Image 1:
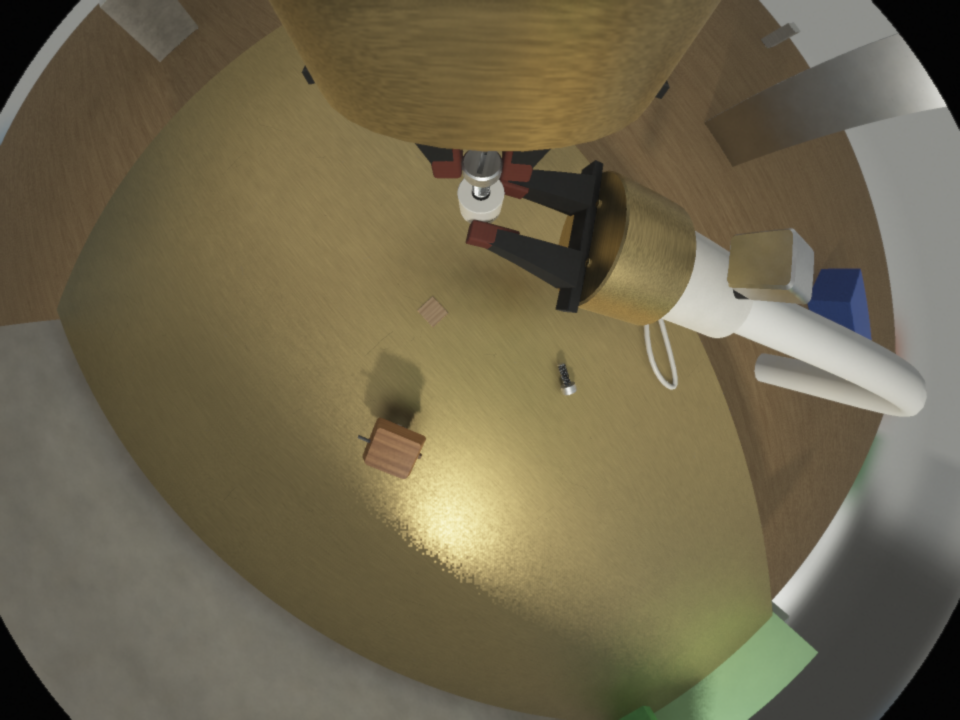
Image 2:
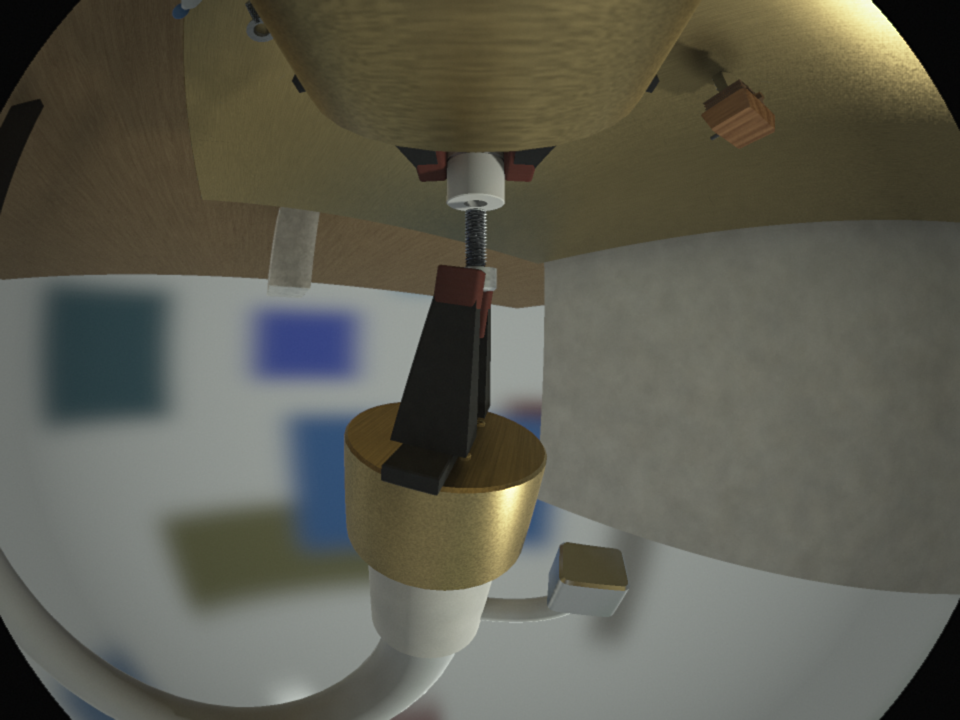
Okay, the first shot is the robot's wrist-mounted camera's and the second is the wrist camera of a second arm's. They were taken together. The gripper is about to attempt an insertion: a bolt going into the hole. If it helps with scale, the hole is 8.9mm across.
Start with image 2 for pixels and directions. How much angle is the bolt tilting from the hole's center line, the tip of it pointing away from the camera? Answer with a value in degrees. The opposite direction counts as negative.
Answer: 0
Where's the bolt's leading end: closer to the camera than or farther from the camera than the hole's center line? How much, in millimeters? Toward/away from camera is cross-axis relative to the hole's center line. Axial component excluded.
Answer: 0.0 mm
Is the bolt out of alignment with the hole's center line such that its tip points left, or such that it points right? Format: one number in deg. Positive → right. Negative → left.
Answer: 0
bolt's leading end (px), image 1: (481, 189)
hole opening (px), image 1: (480, 192)
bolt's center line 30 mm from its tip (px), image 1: (482, 162)
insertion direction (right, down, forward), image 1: [0.00, -0.15, 0.99]
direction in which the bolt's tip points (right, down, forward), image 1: [0.00, -0.15, 0.99]
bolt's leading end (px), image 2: (475, 210)
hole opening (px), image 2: (475, 203)
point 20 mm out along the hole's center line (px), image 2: (475, 255)
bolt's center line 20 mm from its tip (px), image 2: (475, 263)
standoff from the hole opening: 2.9 mm
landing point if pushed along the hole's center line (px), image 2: (475, 203)
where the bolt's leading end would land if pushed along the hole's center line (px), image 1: (480, 192)
